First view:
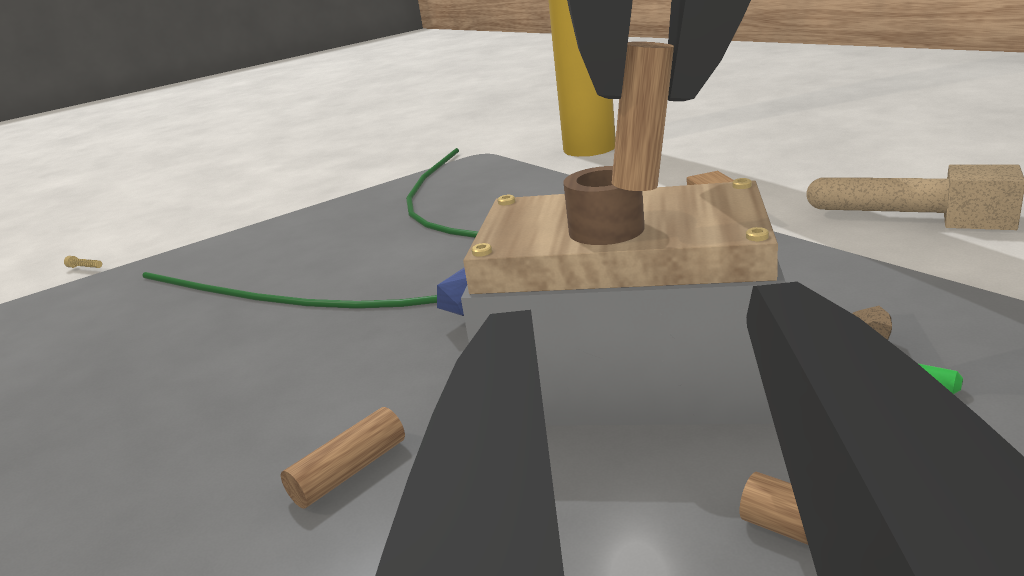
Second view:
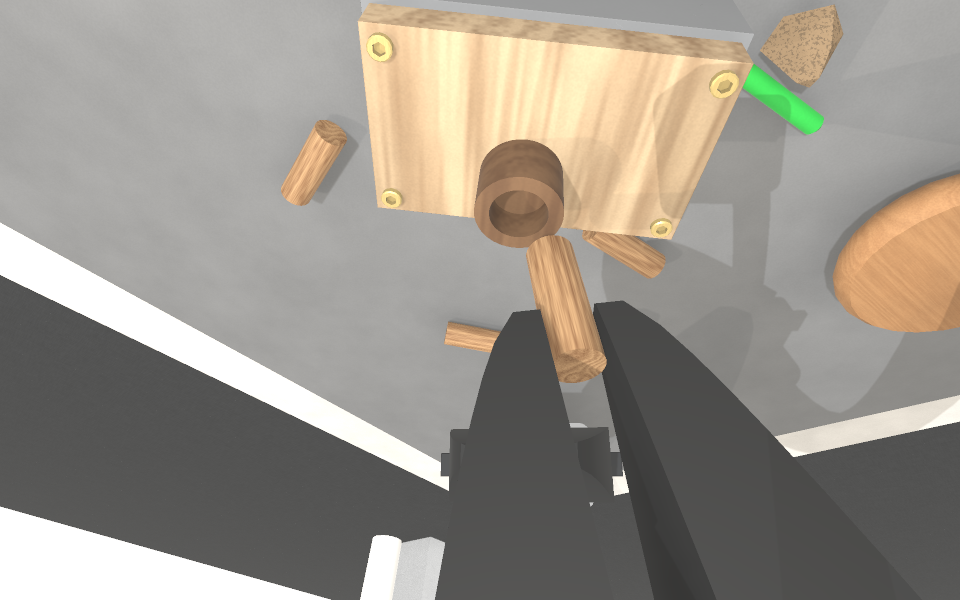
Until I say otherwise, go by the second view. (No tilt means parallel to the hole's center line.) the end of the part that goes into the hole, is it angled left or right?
left

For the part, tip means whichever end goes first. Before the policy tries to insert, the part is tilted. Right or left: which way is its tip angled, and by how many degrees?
Left, 9 degrees

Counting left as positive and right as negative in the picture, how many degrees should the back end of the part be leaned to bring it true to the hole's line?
9°

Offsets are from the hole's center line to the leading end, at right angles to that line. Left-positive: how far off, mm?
-9.5 mm

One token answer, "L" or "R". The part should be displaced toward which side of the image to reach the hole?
L

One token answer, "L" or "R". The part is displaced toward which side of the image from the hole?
R

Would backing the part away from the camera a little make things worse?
Yes

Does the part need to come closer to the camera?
Yes.

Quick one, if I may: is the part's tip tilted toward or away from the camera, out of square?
Away

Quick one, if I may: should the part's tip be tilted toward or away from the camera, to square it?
Toward

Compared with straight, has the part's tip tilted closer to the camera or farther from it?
Farther from the camera.
